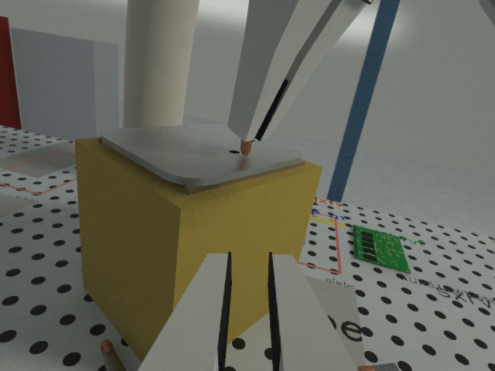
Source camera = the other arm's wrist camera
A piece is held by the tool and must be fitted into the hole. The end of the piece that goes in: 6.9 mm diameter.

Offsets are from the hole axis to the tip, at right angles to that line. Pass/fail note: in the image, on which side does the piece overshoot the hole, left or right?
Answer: Right
